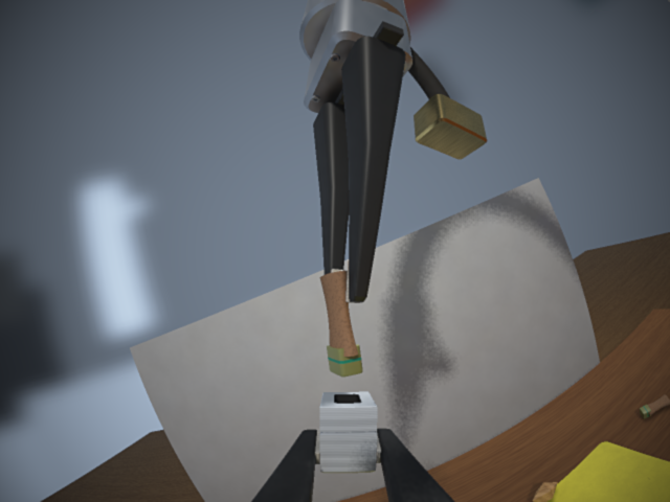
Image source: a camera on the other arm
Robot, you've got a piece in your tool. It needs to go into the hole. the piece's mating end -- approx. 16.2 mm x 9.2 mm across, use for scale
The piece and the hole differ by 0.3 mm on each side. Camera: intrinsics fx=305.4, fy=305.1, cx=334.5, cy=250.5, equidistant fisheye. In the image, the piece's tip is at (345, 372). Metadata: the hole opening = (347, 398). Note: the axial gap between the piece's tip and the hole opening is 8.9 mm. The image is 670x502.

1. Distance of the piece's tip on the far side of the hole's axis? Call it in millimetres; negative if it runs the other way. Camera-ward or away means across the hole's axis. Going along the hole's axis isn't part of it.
10.3

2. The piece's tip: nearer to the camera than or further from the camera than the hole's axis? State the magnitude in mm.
further, 10.3 mm

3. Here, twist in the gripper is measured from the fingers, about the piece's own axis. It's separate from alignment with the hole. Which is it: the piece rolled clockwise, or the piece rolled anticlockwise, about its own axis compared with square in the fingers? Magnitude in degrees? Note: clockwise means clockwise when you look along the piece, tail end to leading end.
0.0 degrees

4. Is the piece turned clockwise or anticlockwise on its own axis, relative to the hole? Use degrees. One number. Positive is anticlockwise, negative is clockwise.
19.6

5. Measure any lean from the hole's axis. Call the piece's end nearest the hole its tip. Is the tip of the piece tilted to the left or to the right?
The tip is tilted to the right.

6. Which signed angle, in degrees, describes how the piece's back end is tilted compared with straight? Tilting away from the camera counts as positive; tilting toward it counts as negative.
-5.3°

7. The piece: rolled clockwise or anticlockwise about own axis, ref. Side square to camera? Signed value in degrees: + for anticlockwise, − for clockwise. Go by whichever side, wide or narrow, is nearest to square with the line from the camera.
20.3

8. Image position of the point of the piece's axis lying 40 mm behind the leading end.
(332, 274)

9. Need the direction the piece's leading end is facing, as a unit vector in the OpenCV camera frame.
[0.13, 0.98, -0.18]

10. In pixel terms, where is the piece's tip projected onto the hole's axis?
(347, 375)

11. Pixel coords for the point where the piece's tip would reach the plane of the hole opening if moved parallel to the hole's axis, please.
(345, 393)

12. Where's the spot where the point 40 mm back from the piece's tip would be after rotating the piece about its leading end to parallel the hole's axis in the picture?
(345, 275)
